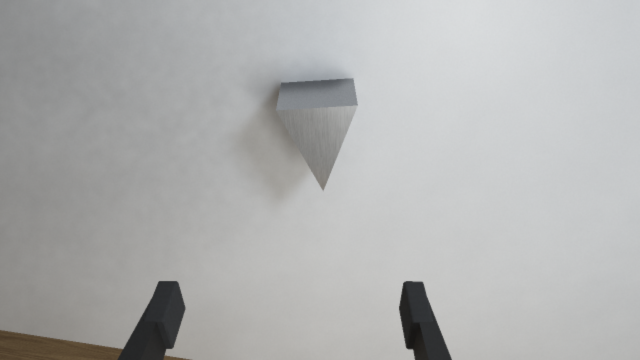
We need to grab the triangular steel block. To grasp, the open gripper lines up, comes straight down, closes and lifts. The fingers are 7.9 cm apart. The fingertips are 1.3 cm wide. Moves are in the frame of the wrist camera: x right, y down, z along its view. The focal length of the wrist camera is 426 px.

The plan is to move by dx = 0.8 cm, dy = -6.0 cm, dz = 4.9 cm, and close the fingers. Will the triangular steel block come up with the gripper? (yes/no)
no
